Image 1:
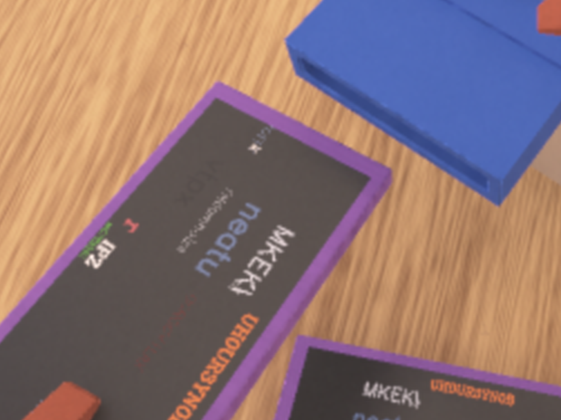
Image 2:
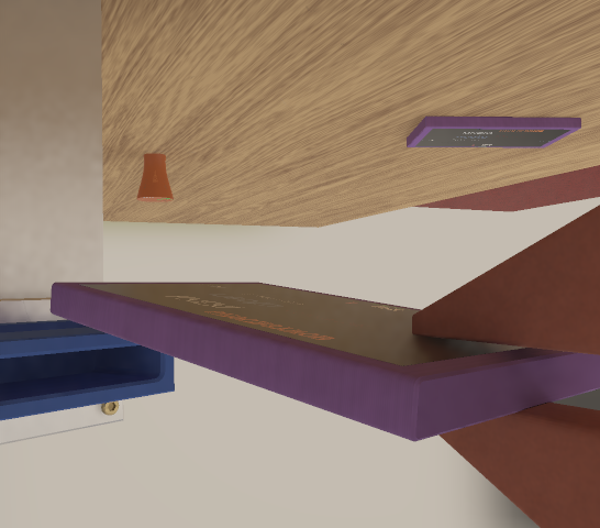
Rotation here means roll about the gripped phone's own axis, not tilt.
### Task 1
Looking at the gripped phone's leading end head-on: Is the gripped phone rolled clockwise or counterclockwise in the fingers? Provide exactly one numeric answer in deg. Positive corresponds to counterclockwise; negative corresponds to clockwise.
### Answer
0
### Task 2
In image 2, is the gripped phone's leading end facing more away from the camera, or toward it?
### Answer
Away
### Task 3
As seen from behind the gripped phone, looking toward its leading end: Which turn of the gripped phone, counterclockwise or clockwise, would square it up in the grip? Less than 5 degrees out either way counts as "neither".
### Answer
neither
